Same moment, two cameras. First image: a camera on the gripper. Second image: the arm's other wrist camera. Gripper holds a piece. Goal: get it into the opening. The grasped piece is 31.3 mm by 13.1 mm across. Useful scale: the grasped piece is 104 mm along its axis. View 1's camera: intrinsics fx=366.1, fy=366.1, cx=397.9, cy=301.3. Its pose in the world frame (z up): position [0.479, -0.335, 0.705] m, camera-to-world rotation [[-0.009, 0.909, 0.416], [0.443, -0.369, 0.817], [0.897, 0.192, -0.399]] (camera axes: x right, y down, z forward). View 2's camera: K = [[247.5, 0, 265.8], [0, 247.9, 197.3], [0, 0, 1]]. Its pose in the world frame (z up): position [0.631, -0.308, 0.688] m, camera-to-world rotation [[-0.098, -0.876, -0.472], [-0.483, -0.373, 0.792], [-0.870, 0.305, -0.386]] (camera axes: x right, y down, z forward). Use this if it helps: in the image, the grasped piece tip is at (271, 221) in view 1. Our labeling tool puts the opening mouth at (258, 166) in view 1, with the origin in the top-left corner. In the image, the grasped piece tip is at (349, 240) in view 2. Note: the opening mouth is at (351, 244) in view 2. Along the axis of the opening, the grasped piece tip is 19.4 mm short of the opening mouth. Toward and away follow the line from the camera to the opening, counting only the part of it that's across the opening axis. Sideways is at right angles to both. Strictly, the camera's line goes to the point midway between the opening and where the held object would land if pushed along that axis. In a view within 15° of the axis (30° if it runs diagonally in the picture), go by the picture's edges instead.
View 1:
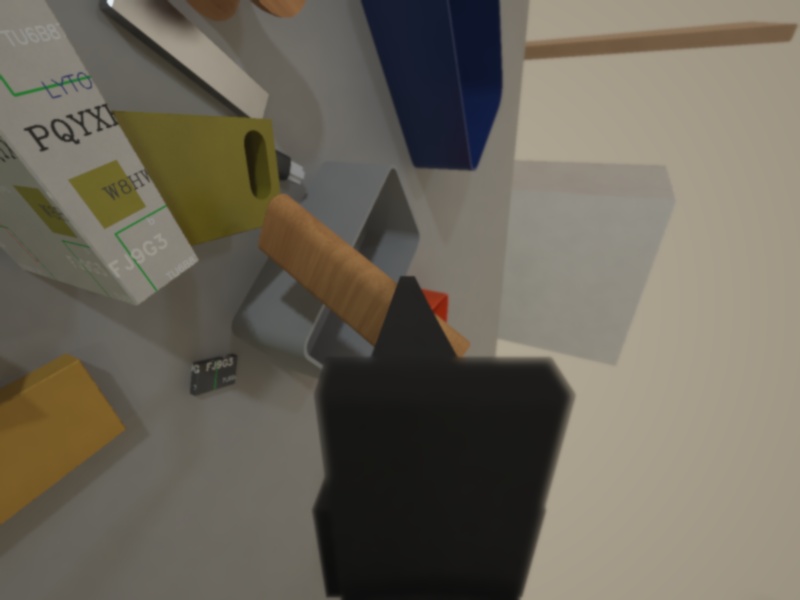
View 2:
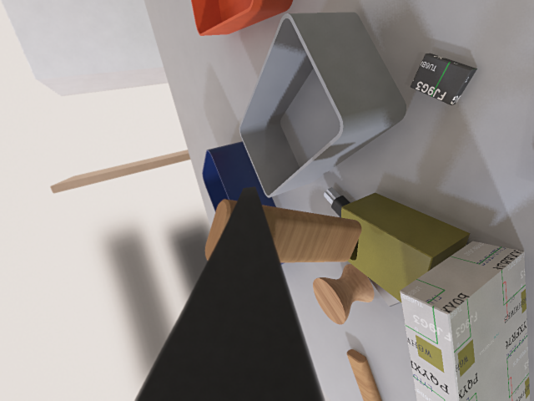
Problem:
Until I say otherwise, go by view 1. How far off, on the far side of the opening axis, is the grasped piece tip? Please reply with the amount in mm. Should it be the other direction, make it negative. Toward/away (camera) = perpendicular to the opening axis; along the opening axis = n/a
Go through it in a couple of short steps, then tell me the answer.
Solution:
View 1: tip at (271, 221), opening at (258, 166)
View 2: tip at (349, 240), opening at (351, 244)
Let g be the gap along the axis, d the offset away from view 1's camera, and s the offset downward in view 1
s ≈ 24.8 mm
In view 1 it looks 4.3 mm out along the axis: 0.7 g + 0.72 d - 0.06 s = 4.3
In view 2 it looks -2.5 mm across the axis (down is positive): -0.88 d - 0.48 s = -2.5
Solving: g = 19.3 mm, d = -10.7 mm
So: -10.7

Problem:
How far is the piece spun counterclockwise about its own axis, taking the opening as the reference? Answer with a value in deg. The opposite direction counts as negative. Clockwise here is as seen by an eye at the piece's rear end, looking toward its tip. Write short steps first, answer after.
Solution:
Across its tip, its midline runs from (265, 246) to (279, 195)
Matched to the opening, that would run from (264, 246) to (279, 195)
So it's rolled about 2° counterclockwise
So: 2

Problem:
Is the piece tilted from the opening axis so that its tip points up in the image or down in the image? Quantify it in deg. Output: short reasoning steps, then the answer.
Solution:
Tip at (271, 221)
50 mm back along its center line: (352, 289)
If it were straight, that would be at (365, 234)
The difference has a component of 57.2 px down in the image
At about 2.36 px/mm, that's 57.2 / 2.36 = 24.2 mm
Its rear end leans asin(24.2 / 50) = 29° that way, so its tip points up in the image
So: 29° up

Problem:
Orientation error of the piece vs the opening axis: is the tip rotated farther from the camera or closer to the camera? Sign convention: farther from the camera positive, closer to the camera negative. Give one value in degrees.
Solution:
-4
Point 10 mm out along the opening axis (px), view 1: (273, 167)
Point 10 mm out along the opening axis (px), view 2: (342, 248)
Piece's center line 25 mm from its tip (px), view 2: (326, 239)
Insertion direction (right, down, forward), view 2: [0.87, -0.31, 0.39]
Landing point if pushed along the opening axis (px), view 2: (368, 231)
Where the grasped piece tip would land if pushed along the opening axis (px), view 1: (241, 217)

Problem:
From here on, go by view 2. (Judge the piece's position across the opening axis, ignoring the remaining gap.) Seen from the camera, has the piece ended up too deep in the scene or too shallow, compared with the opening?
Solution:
Too shallow
